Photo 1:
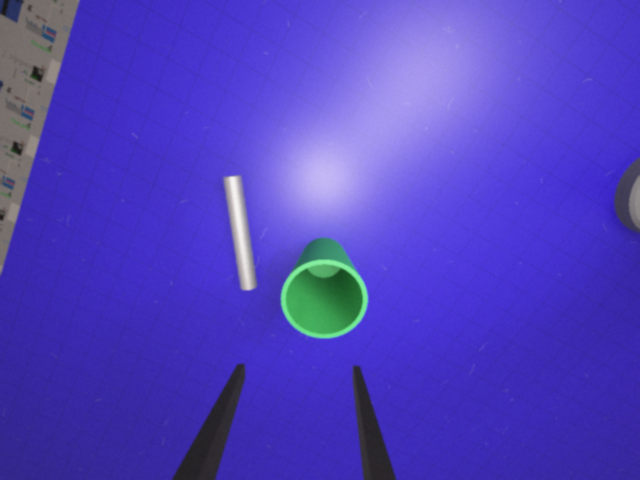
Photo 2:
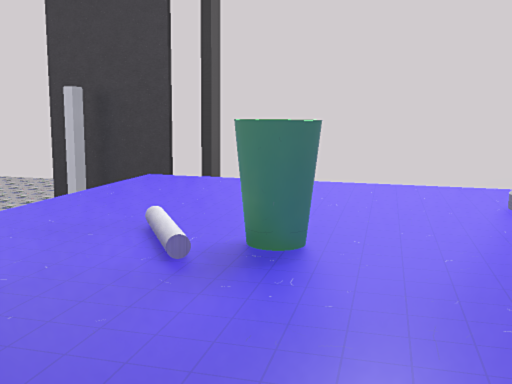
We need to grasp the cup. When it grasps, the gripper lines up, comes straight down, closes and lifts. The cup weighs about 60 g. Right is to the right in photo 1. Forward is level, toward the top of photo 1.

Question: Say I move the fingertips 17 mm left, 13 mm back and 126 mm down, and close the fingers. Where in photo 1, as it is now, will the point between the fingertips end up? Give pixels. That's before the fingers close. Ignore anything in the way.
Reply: [289, 287]

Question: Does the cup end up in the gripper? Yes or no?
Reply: Yes
